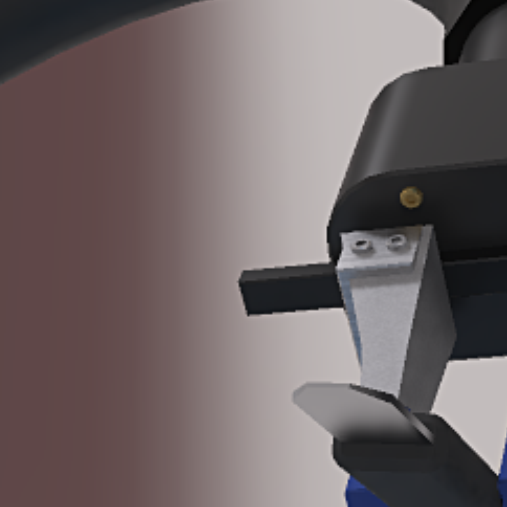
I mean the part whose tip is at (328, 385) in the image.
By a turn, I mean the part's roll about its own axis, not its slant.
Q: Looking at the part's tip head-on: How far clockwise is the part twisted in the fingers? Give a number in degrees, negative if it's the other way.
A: 6
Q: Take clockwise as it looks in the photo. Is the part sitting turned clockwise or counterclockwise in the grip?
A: clockwise
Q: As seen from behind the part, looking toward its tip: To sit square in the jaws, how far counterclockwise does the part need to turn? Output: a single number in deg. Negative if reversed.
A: -6
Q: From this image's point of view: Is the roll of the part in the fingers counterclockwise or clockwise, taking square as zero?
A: clockwise
